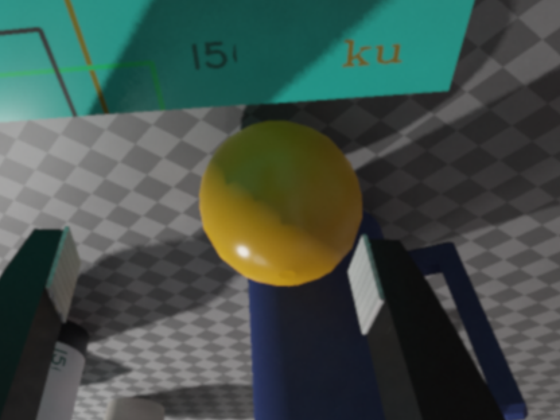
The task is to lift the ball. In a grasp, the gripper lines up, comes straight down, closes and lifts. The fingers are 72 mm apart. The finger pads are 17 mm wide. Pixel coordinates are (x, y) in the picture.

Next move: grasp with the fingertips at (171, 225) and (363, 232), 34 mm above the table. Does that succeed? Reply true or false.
true
